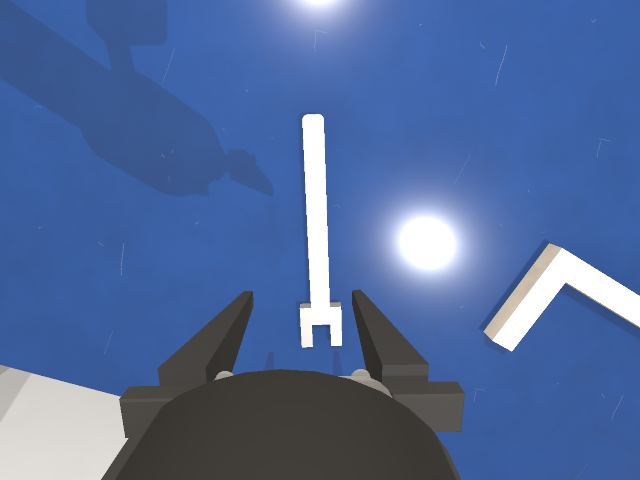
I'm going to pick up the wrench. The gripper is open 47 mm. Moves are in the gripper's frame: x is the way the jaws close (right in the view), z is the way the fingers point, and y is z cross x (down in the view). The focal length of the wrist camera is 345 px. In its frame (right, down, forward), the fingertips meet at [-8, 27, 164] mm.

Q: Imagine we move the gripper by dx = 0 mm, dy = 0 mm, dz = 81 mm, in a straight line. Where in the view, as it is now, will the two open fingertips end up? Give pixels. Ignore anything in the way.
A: [272, 252] and [339, 251]

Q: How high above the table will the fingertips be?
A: 57 mm

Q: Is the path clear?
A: Yes.

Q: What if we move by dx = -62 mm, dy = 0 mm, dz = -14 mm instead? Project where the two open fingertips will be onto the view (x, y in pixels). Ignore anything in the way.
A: [102, 312] and [212, 311]

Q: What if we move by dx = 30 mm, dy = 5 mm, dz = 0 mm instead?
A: [317, 306] and [415, 305]
